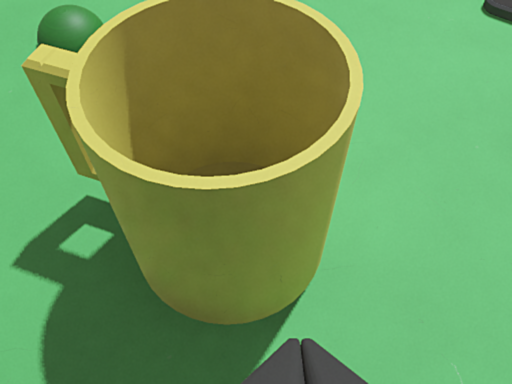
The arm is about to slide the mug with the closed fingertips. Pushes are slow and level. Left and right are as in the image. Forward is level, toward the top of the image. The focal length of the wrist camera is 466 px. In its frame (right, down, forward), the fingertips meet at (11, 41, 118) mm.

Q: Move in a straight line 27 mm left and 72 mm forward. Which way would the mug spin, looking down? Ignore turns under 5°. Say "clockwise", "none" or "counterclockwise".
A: none
